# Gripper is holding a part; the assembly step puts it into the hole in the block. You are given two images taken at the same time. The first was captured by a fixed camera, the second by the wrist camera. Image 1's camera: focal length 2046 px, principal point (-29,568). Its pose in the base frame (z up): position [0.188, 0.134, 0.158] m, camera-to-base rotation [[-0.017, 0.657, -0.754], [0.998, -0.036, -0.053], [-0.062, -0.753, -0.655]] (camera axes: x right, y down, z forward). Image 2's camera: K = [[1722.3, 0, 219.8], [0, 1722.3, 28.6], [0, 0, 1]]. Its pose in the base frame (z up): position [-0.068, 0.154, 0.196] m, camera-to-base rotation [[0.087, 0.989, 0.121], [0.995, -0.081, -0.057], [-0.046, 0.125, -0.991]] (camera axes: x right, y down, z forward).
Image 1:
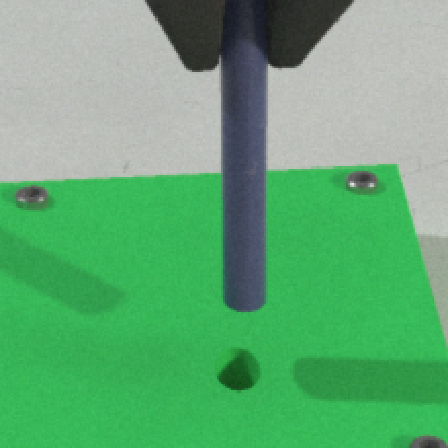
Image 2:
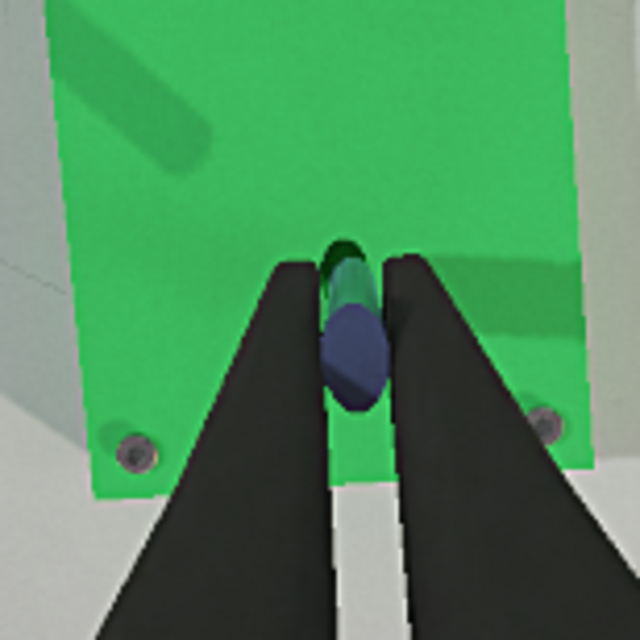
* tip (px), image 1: (244,298)
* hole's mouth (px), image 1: (237,369)
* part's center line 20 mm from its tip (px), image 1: (244,134)
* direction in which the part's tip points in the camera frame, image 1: [0.07, 0.86, 0.51]
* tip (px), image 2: (353,298)
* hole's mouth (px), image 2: (345,277)
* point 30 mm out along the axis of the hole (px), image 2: (353,364)
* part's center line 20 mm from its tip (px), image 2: (354,320)
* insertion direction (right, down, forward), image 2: [0.05, -0.12, 0.99]
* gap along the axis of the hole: 1.00 cm
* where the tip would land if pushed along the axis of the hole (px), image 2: (351,273)
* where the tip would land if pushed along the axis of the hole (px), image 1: (242,366)

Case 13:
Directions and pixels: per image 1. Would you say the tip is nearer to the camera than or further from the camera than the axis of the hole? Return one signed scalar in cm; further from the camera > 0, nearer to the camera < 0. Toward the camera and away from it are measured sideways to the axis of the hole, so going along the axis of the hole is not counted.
0.05

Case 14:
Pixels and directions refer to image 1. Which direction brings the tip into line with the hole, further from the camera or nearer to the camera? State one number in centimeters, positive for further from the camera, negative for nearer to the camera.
-0.05

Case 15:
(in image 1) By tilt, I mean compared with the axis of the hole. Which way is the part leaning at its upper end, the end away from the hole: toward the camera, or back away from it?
Back away from it

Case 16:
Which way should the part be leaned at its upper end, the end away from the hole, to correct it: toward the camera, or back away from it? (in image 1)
Toward the camera

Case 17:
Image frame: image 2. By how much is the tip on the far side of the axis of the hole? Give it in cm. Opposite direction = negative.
-0.05
